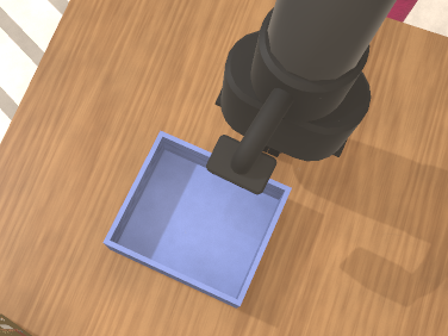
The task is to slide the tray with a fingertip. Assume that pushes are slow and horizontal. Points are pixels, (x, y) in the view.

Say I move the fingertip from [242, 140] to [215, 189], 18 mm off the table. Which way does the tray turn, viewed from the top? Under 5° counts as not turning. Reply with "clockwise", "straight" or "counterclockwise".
straight
